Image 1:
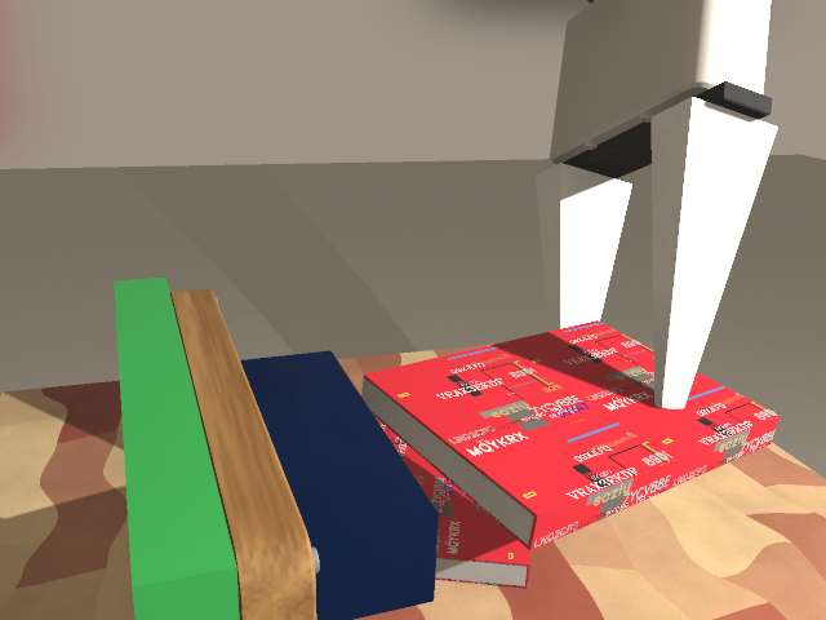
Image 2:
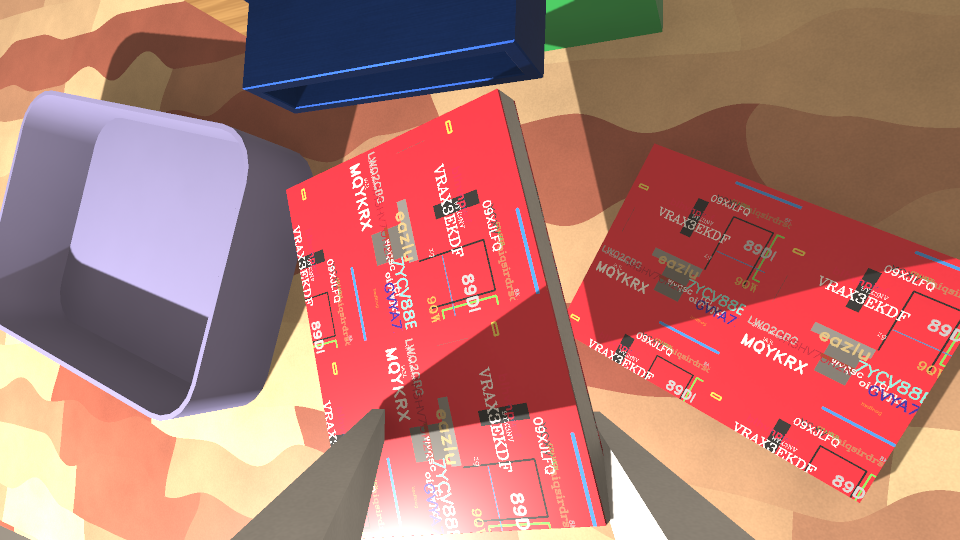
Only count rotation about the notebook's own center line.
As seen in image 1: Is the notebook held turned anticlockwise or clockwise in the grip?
clockwise

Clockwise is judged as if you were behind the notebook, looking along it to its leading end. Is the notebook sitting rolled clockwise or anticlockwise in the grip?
anticlockwise

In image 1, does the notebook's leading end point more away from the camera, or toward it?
toward
